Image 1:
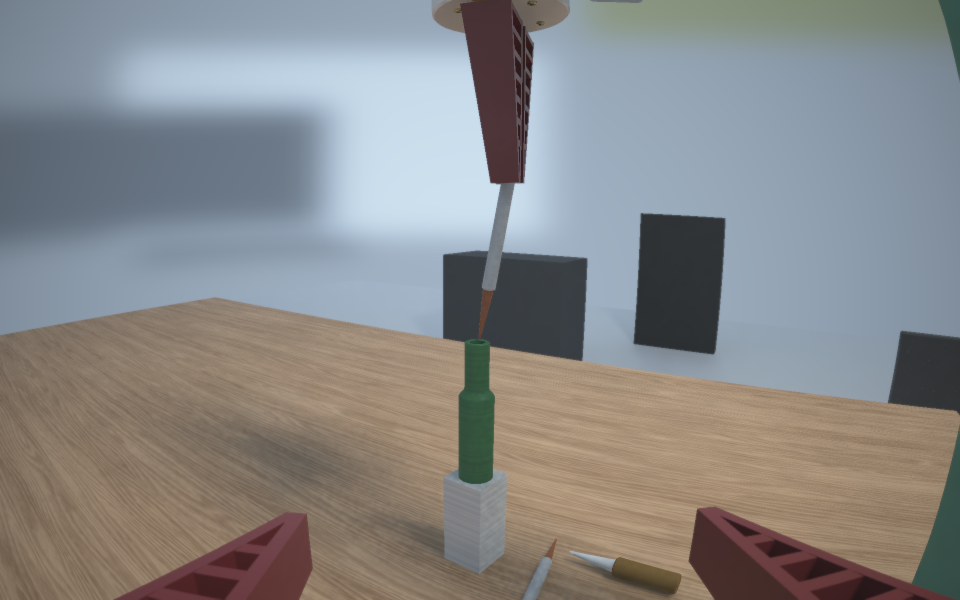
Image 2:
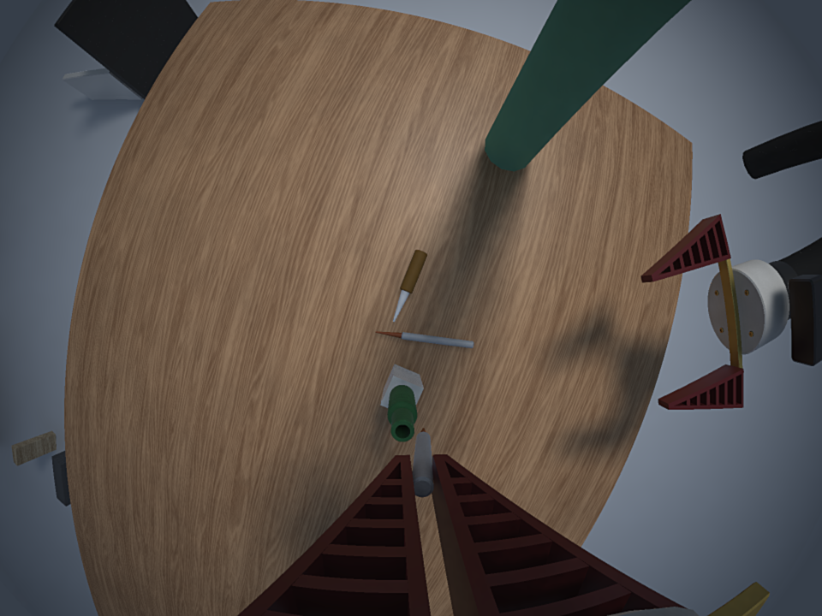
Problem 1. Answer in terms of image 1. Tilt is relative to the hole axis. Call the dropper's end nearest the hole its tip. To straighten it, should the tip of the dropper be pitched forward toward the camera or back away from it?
The tip should be pitched back away from the camera.

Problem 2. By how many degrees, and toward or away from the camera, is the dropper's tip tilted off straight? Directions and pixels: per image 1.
2 degrees, toward the camera.

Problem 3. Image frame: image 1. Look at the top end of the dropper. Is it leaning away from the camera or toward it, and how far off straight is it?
Away from the camera, 2 degrees

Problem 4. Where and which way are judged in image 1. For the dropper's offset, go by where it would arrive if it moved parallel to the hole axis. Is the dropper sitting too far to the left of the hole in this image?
No

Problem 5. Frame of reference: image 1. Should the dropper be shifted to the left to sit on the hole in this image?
Yes

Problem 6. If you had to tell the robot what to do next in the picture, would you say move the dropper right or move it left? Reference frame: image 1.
I'd say move it left.

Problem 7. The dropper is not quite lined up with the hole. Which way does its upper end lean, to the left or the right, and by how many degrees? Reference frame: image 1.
To the right, 9°

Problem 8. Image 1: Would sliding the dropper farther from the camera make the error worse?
No

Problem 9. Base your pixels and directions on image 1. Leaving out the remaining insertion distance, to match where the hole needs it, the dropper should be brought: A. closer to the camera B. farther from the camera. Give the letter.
B
